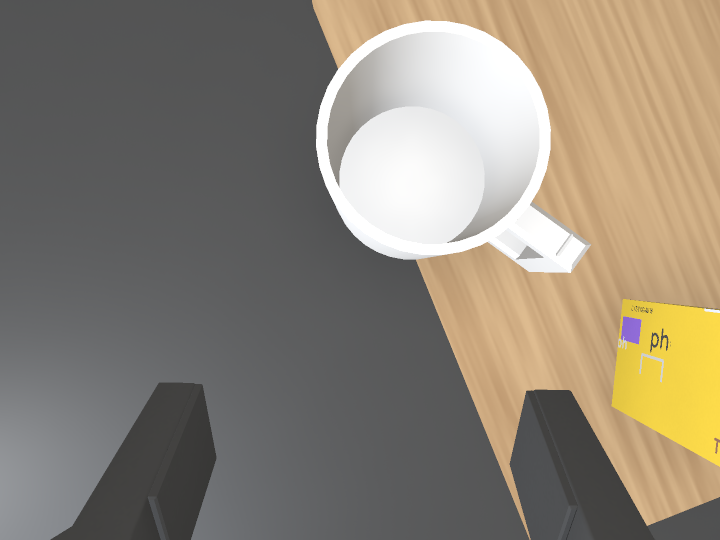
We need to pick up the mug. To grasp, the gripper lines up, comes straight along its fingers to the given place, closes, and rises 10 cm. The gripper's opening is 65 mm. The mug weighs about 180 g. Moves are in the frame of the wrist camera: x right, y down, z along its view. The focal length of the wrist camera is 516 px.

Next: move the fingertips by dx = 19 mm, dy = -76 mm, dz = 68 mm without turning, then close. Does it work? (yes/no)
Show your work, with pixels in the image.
Open fingertips: (322, 144) and (511, 147)
Their height above the table: 64 mm
Way in: a finger hits the mug at (530, 202).
Answer: no
